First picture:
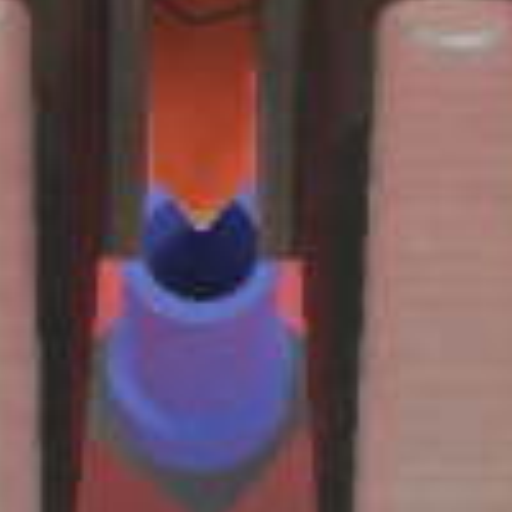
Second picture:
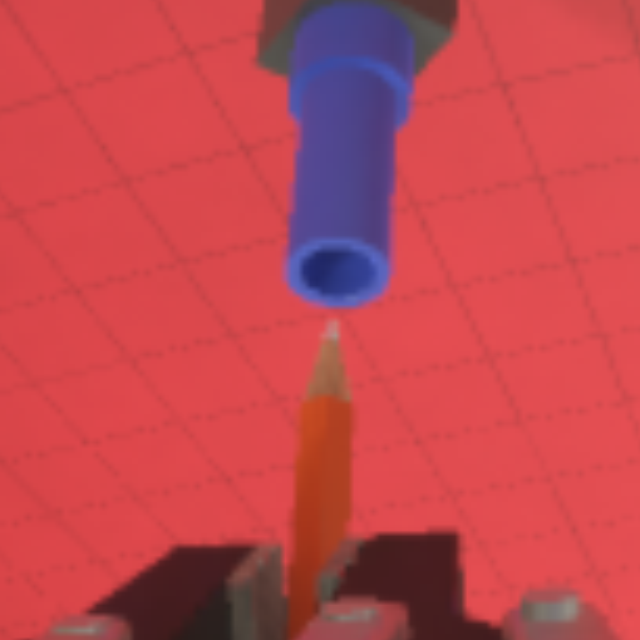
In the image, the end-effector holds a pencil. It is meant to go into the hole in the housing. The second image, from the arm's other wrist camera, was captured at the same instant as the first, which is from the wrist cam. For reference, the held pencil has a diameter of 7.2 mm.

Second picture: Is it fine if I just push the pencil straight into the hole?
No. Move the pencil 1.6 mm farther from the camera. Then push it straight in.
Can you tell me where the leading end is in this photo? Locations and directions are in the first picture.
(201, 227)
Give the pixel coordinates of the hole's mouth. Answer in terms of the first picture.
(201, 245)
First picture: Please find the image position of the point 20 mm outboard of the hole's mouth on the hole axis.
(202, 158)
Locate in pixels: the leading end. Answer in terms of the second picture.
(332, 322)
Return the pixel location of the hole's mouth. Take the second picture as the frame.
(337, 273)
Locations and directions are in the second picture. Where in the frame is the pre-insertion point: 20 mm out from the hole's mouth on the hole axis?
(329, 403)
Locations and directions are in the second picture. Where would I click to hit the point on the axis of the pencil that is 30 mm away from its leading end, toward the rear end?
(320, 537)
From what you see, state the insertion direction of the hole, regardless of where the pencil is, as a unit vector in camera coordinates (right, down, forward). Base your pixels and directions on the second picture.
[-0.05, -0.86, 0.51]
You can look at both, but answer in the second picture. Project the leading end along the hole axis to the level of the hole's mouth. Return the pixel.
(335, 265)
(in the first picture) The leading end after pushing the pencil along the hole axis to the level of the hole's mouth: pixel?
(200, 263)
